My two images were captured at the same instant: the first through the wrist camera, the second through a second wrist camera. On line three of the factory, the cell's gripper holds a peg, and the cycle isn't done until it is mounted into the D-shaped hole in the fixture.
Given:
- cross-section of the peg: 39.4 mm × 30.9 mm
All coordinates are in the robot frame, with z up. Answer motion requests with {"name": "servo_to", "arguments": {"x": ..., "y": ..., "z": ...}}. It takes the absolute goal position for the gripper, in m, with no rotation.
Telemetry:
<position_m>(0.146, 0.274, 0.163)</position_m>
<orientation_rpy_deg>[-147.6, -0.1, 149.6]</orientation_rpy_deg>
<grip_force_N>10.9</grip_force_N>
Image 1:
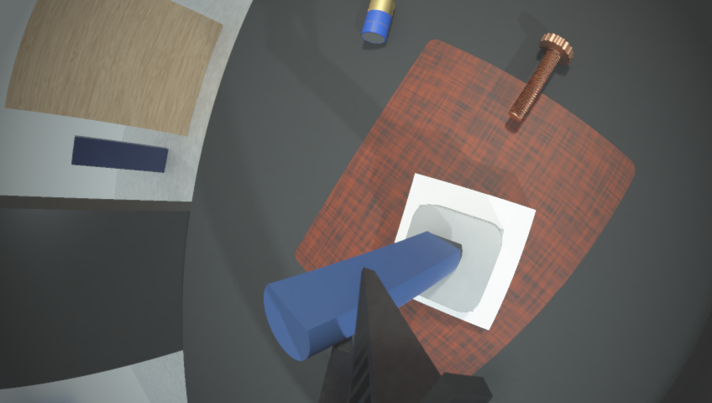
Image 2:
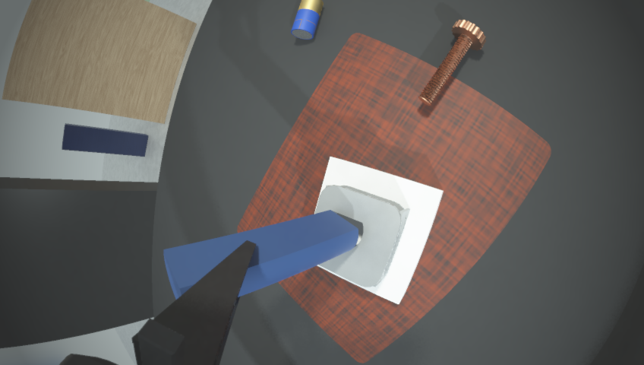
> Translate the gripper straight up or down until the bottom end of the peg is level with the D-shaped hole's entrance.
{"name": "servo_to", "arguments": {"x": 0.146, "y": 0.274, "z": 0.156}}
